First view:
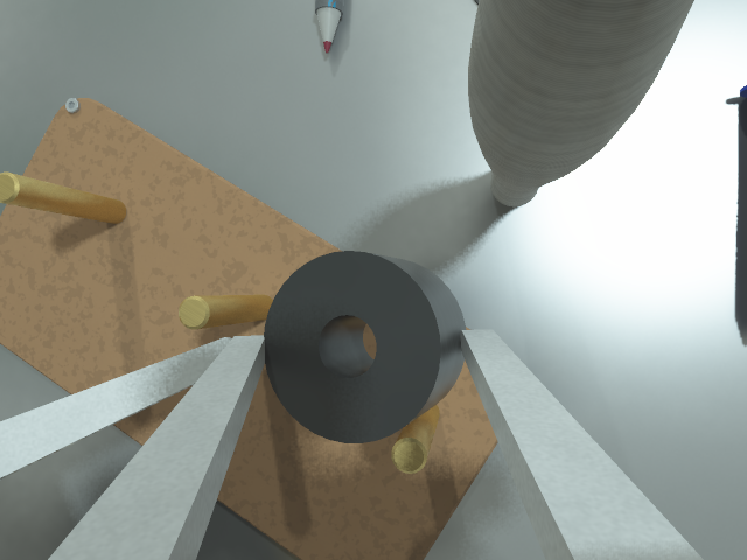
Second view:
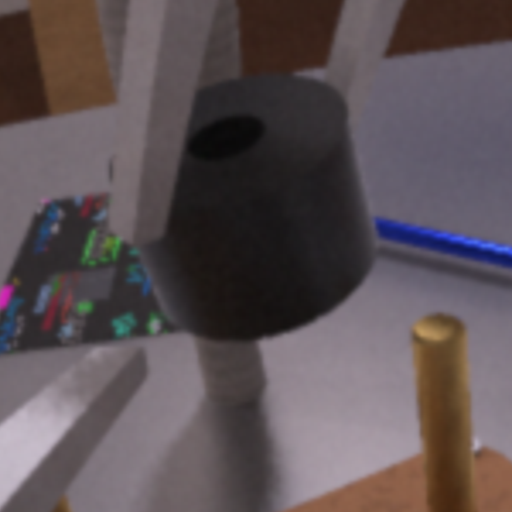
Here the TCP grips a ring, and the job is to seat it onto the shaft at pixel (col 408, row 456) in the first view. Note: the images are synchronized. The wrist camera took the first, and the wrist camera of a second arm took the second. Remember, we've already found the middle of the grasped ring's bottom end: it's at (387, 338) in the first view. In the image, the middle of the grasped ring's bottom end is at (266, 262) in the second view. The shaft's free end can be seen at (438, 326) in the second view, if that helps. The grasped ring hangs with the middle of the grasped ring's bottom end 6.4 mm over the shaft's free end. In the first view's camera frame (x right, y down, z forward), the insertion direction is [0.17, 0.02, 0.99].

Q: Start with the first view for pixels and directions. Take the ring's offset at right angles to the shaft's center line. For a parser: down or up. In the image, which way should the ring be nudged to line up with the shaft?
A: down
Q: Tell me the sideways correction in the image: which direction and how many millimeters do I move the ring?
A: Right, 4 mm
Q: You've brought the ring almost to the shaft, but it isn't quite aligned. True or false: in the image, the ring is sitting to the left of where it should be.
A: True
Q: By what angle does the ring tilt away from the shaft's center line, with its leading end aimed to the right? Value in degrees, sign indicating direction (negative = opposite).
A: 11
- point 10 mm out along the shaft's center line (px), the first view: (403, 470)
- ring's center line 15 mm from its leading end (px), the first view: (361, 343)
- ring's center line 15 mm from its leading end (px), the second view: (239, 178)
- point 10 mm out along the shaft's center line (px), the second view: (433, 264)
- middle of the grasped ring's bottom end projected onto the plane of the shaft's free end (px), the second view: (272, 299)
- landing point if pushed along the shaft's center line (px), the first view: (391, 335)
